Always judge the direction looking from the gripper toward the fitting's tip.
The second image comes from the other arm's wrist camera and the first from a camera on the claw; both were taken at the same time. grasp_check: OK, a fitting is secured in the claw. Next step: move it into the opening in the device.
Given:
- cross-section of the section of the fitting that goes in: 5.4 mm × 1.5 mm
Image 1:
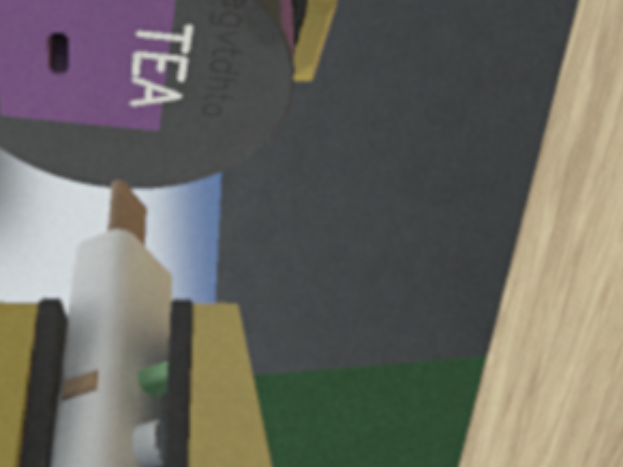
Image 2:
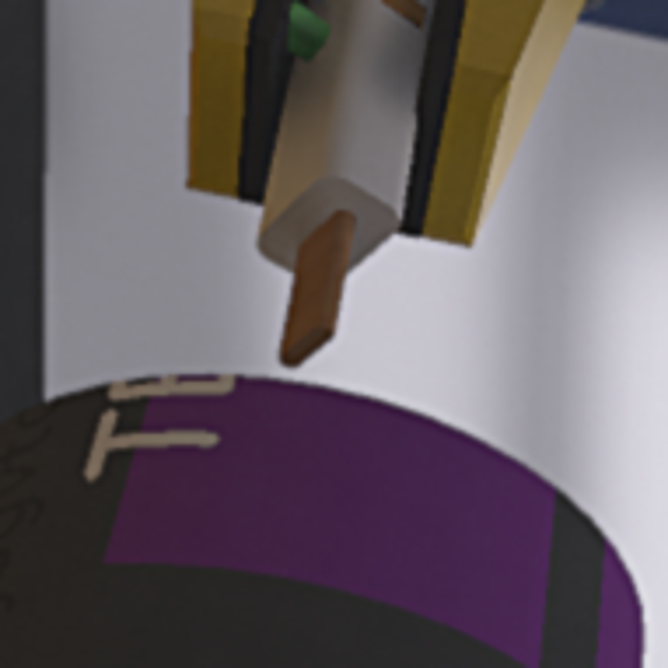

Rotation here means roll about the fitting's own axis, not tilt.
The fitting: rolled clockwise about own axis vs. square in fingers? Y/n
No
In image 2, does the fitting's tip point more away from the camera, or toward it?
Toward
